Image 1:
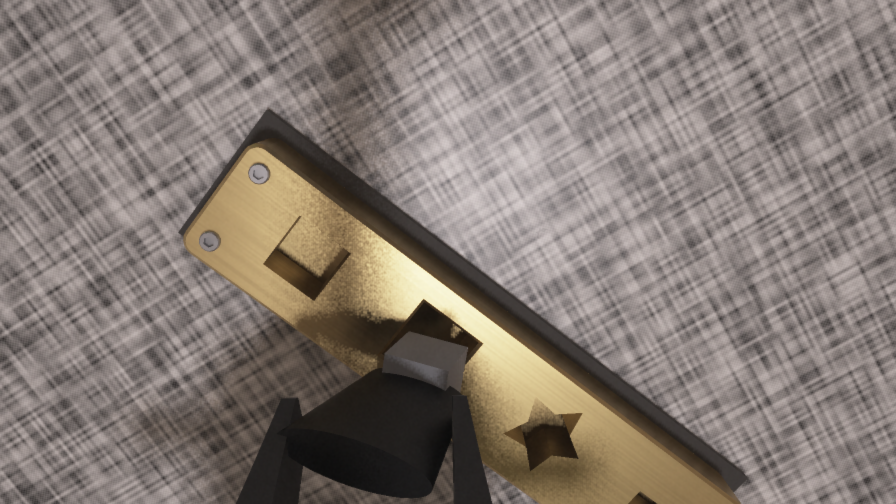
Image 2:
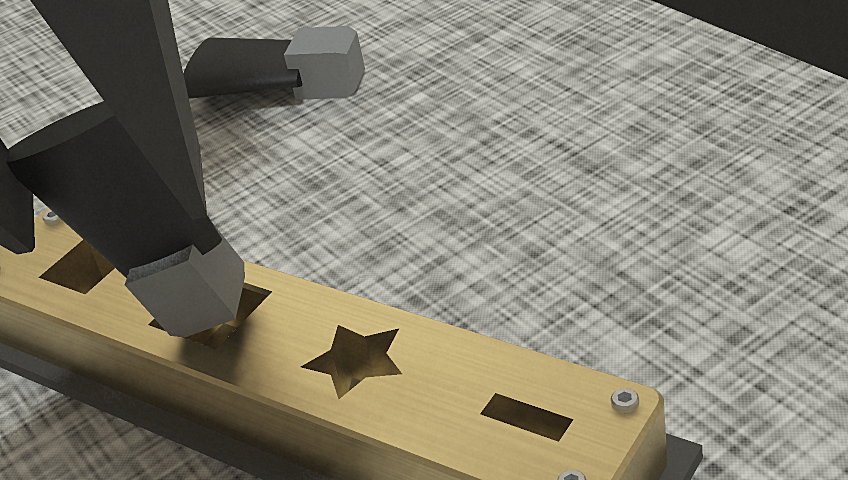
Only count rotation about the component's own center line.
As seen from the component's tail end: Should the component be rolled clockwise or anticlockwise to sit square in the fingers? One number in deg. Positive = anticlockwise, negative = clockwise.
10
